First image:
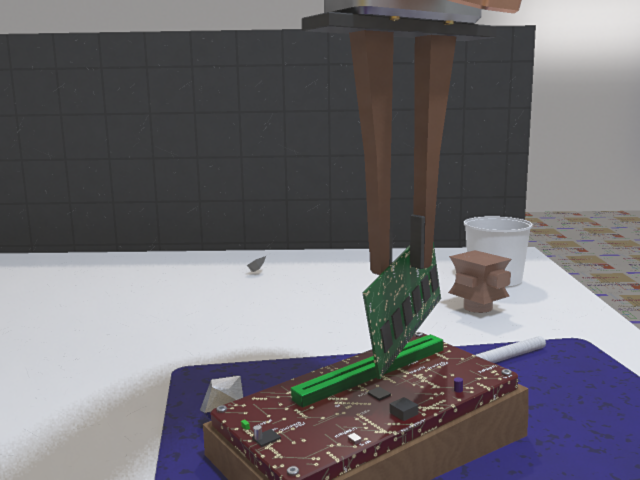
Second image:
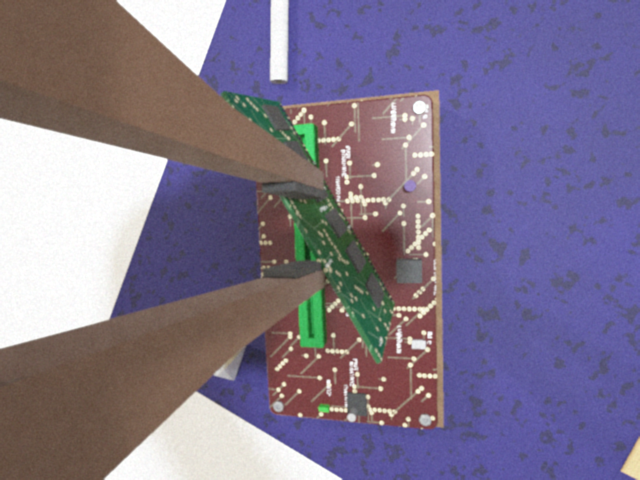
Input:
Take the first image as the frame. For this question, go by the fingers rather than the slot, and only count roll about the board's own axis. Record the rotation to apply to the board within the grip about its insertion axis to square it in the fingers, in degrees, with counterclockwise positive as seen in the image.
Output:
-27°

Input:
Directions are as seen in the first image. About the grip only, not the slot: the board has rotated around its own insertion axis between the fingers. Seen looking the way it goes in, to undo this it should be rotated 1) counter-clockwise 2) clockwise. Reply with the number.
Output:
2

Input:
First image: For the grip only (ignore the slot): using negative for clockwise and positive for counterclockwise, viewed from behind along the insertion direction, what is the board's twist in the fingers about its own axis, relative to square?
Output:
27°

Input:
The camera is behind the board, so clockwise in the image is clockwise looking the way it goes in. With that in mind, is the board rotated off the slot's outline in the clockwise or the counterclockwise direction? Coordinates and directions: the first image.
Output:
It's rotated off in the counterclockwise direction.

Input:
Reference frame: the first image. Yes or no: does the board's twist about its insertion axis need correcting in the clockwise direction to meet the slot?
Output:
Yes

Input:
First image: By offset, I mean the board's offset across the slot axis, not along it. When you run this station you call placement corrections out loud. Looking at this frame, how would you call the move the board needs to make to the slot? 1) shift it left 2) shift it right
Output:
1

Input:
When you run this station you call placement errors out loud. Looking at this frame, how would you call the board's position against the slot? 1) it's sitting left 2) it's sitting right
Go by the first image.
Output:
2

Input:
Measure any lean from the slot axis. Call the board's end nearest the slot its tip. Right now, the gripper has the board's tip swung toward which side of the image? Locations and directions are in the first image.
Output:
Right

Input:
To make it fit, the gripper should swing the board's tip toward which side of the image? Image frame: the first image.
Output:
Left

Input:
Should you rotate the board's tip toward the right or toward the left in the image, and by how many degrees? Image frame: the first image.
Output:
Toward the left, 6°

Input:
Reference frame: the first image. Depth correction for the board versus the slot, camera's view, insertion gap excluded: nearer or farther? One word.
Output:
farther

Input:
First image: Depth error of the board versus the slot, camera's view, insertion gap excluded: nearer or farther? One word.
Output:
nearer

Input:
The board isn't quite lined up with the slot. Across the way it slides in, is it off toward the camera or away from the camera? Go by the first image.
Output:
toward

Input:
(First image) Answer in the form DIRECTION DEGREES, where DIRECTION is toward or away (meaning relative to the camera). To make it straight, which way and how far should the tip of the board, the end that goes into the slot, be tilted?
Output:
toward 4

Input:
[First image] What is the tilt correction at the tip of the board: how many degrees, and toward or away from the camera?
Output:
4° toward the camera
